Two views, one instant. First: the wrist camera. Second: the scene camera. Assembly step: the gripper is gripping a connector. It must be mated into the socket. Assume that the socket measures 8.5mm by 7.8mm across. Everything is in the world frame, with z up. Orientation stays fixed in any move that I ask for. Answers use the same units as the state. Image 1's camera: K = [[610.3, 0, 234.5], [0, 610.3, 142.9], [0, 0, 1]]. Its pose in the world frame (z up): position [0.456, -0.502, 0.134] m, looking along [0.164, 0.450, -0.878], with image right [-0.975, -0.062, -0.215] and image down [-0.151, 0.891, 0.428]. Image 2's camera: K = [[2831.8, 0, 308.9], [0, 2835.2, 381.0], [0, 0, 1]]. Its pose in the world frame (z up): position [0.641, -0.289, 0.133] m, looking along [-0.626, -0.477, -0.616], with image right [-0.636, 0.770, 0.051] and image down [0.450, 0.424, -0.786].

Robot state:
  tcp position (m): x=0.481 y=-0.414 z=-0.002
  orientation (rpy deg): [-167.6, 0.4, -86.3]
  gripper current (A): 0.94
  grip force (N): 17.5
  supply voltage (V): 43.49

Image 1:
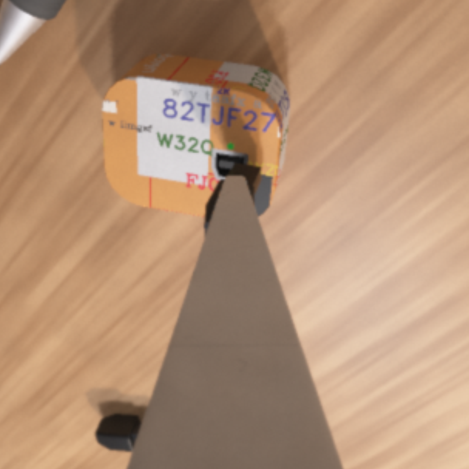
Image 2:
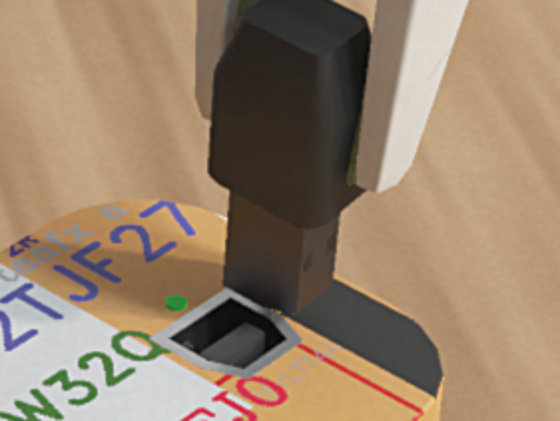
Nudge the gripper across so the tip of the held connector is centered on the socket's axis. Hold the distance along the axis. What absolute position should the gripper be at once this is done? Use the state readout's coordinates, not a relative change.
x=0.487 y=-0.414 z=-0.002
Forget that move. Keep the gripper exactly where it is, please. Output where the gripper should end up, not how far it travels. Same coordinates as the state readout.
x=0.481 y=-0.414 z=-0.002
